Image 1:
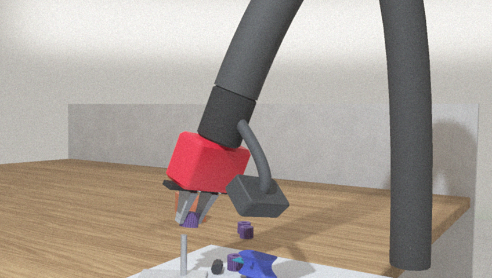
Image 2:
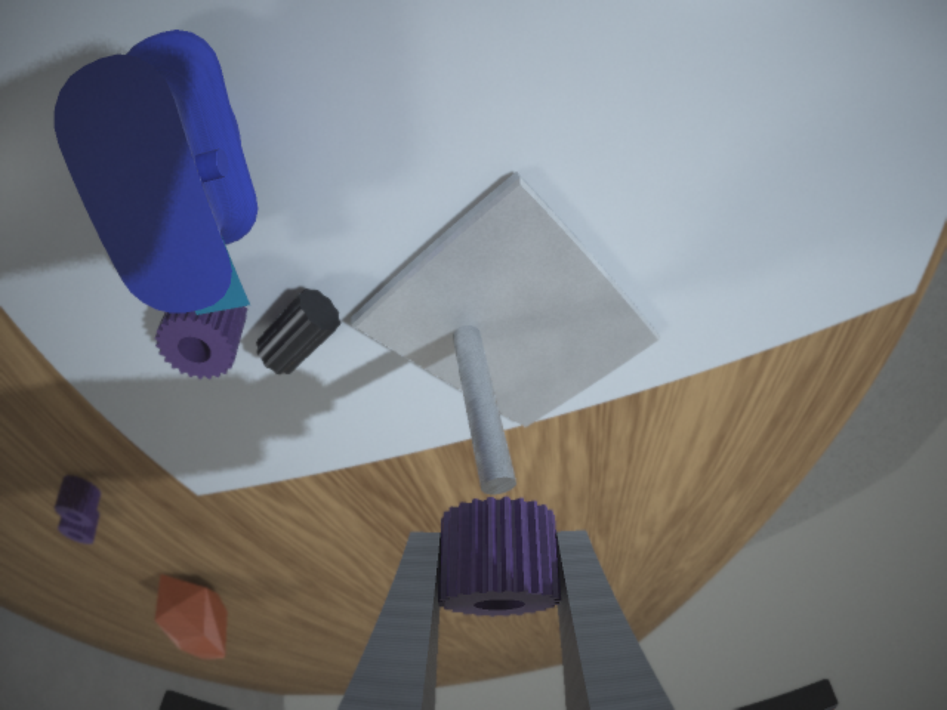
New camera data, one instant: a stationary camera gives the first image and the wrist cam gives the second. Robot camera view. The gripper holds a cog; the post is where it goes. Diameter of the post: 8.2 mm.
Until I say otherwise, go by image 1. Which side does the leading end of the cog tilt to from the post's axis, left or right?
left

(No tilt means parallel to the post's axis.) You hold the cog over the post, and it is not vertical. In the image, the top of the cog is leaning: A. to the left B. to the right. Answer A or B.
B

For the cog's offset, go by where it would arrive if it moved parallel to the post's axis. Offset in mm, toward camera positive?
3 mm

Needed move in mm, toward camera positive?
-3 mm

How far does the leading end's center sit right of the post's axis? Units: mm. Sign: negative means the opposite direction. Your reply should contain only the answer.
6

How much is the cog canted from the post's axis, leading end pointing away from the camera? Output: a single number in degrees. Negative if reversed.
-7

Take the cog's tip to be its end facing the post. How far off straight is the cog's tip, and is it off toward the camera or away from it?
7°, toward the camera
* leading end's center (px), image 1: (188, 226)
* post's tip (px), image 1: (183, 234)
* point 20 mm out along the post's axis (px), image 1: (184, 218)
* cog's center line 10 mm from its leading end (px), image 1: (189, 218)
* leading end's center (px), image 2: (498, 520)
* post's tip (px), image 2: (498, 486)
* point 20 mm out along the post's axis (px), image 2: (516, 567)
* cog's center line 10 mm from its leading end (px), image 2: (498, 566)
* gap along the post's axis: 11 mm
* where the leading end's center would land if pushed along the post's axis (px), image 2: (488, 475)
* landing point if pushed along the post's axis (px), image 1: (188, 235)
